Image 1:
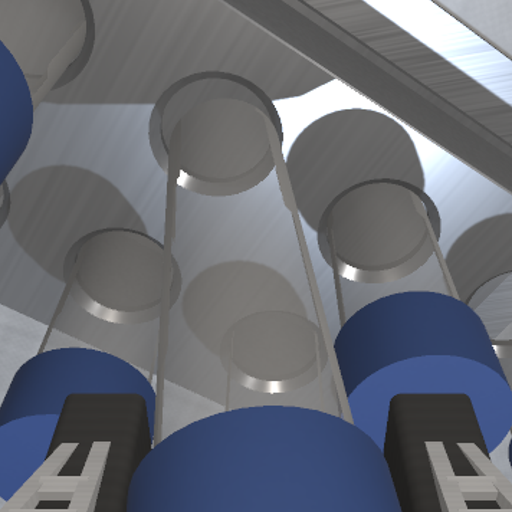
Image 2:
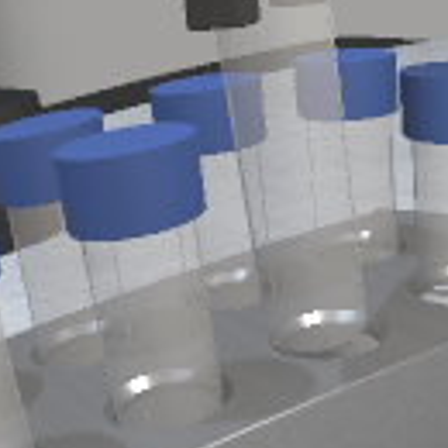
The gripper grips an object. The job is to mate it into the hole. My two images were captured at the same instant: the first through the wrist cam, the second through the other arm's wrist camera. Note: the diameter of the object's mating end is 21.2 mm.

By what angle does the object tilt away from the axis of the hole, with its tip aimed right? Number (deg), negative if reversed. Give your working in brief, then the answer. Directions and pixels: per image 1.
Tip at [224, 149]
50 mm back along its center line: [241, 311]
If it were straight, that would be at [204, 309]
The difference has a component of 36.6 px right
At about 7.58 px/mm, that's 36.6 / 7.58 = 4.8 mm
Its back end leans asin(4.8 / 50) = 6° that way, so its tip points left
So: -6
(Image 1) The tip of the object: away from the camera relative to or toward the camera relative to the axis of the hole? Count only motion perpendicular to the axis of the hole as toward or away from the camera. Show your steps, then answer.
Image 1: tip at [224, 149], hole at [215, 137]
Image 2: tip at [317, 330], hole at [328, 333]
Let g be the gap along the axis, d the offset away from image 1's camera, and s the offset to the right in image 1
s ≈ 2.0 mm
In image 1 it looks 2.0 mm out along the axis: 0.41 g + 0.91 d - 0.02 s = 2.0
In image 2 it looks 0.9 mm out along the axis: 0.91 g + 0.21 d - 0.35 s = 0.9
Solving: g = 1.4 mm, d = 1.6 mm
So: away
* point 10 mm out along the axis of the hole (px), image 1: [212, 159]
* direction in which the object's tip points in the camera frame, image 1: [-0.10, -0.55, 0.83]
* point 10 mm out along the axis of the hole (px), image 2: [325, 290]
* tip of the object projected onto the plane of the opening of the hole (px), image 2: [318, 336]
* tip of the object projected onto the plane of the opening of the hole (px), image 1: [224, 146]
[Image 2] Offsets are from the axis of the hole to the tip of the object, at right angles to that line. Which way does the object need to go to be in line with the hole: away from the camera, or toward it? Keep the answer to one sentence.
It needs to go away from the camera.
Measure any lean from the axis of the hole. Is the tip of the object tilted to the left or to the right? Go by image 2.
The tip is tilted to the right.
